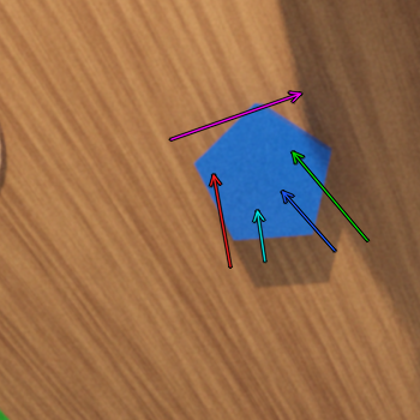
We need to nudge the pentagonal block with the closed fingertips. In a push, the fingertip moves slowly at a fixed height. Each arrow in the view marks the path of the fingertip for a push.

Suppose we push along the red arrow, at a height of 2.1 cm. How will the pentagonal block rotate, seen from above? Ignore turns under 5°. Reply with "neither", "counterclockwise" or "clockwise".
clockwise
